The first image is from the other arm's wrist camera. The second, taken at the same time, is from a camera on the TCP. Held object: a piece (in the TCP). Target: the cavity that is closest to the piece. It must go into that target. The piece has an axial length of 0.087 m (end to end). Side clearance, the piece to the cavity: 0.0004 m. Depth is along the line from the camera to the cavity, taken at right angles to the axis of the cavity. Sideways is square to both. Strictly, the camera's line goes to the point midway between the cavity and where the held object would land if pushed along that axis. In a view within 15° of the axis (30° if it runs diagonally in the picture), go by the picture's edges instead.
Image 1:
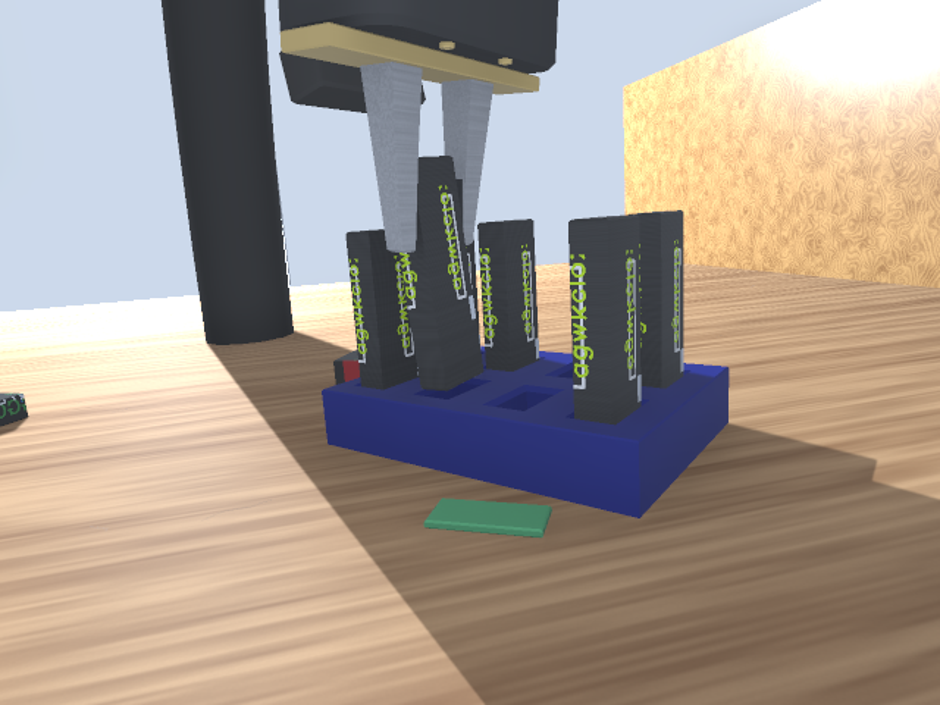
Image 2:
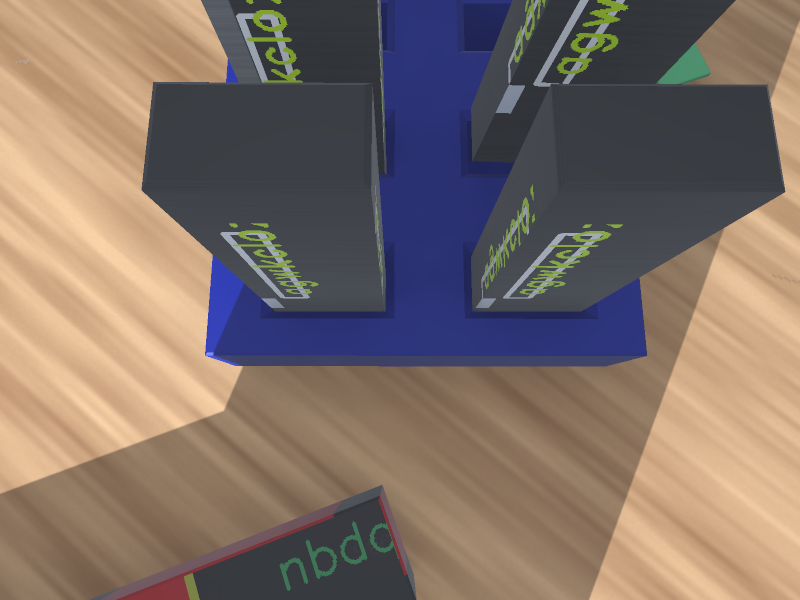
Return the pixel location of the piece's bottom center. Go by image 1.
[453, 381]
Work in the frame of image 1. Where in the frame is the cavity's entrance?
[453, 387]
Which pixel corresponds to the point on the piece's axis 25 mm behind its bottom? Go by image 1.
[443, 321]
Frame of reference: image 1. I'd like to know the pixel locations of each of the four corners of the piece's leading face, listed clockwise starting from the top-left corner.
[424, 389], [459, 372], [481, 373], [446, 391]
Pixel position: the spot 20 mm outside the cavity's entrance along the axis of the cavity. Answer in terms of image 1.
[449, 338]
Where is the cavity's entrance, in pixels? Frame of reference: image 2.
[522, 143]
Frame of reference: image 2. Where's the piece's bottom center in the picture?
[523, 137]
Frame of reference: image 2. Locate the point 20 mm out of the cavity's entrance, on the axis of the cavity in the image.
[544, 94]
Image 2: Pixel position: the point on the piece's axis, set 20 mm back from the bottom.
[552, 92]
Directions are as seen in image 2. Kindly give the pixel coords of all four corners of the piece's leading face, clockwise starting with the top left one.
[474, 113], [570, 116], [573, 162], [475, 159]
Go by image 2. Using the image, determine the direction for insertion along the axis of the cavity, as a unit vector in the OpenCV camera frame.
[-0.01, 0.22, 0.98]
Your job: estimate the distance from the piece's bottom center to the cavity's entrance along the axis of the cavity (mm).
2.5
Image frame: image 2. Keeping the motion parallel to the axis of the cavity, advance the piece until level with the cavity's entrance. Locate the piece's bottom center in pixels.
[521, 142]
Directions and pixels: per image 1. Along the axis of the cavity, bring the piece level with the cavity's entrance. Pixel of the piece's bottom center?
[453, 387]
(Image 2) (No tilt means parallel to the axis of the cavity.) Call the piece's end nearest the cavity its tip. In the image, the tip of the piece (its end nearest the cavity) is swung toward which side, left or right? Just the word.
left
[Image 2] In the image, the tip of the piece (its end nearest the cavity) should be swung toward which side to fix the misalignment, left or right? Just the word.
right
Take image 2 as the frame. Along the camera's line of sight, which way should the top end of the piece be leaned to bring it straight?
Away from the camera
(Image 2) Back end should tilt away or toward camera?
away
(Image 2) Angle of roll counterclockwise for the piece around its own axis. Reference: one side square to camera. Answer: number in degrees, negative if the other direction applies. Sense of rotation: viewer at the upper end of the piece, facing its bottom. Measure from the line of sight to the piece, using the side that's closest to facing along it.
32
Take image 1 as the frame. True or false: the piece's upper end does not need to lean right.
false
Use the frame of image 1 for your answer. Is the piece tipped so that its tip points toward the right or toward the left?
Its tip points toward the right.
